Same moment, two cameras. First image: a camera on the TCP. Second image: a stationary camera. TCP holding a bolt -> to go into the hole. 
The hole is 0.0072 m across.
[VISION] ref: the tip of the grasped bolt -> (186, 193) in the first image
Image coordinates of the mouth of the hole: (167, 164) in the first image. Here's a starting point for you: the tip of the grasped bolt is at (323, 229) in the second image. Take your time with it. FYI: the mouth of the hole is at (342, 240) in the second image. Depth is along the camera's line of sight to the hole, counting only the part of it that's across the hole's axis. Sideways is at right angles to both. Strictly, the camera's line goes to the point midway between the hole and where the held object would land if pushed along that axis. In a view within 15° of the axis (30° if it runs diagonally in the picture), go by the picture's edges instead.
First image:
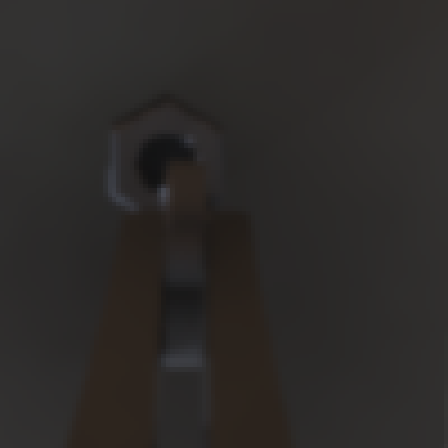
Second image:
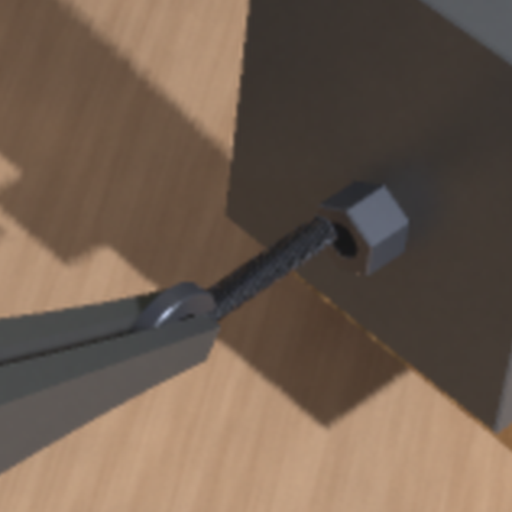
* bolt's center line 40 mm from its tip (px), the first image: (184, 264)
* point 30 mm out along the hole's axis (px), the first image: (173, 198)
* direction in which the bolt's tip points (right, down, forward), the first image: [0.00, -0.11, 0.99]
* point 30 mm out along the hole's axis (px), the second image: (220, 321)
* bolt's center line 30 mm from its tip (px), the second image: (206, 309)
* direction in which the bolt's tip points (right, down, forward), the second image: [0.73, -0.45, 0.51]
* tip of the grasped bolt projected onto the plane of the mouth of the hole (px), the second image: (334, 221)
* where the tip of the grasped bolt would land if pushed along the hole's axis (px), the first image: (185, 190)

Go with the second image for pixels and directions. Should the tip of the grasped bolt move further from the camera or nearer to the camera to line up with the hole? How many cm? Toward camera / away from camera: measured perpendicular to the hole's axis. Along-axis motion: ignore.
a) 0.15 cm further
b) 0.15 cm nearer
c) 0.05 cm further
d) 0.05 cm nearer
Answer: a

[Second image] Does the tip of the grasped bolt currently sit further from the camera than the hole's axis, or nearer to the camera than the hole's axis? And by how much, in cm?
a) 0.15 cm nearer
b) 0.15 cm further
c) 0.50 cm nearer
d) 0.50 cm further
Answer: a

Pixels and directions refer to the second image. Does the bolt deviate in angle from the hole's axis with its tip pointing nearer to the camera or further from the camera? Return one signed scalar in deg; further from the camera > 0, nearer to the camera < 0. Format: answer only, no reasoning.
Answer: 3

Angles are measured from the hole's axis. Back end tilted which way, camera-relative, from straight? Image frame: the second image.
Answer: Toward the camera.

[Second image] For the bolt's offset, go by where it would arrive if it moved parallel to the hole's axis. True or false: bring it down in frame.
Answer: True

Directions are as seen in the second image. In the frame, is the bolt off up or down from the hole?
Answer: up

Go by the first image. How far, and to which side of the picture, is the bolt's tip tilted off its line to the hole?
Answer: 2° to the right

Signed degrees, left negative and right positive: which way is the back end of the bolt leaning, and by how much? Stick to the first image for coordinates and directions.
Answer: -2°
